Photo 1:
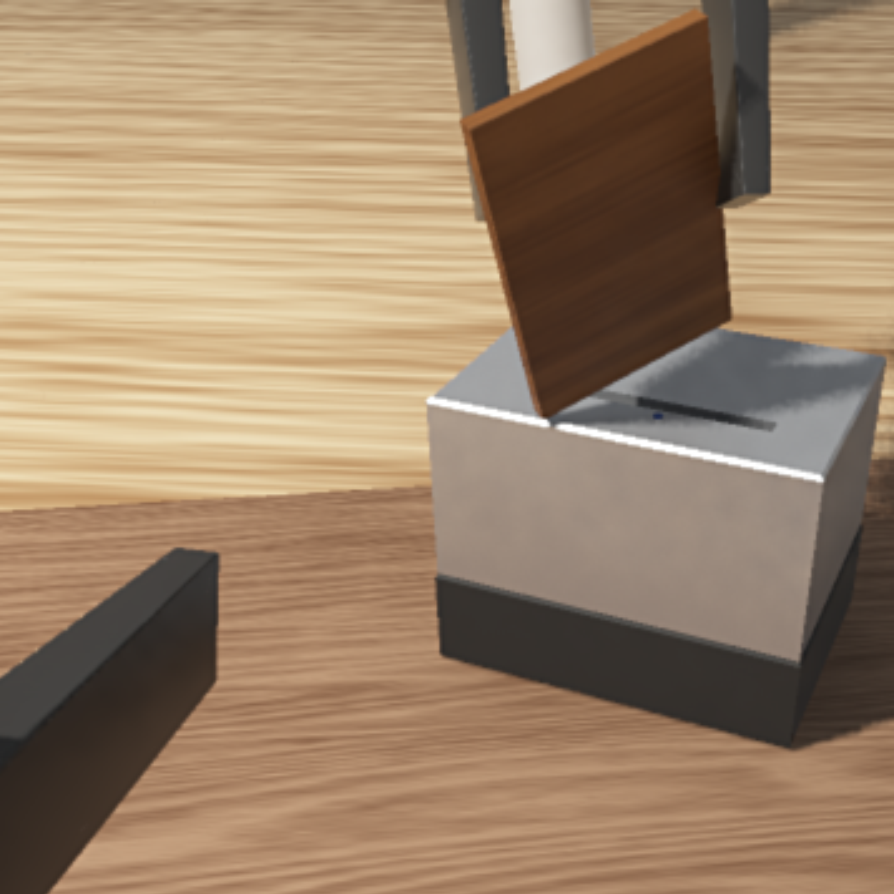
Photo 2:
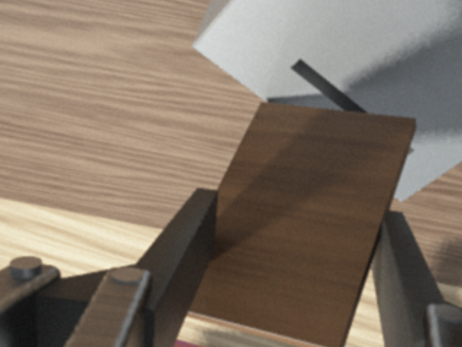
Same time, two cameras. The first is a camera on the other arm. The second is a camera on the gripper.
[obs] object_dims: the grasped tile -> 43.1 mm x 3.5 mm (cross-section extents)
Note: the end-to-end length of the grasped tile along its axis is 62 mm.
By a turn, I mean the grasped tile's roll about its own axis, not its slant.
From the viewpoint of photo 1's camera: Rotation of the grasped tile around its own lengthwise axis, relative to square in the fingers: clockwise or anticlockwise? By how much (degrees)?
18° anticlockwise

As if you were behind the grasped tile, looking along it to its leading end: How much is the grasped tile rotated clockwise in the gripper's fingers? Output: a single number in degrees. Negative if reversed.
-18

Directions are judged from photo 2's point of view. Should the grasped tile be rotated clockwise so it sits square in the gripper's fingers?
Yes
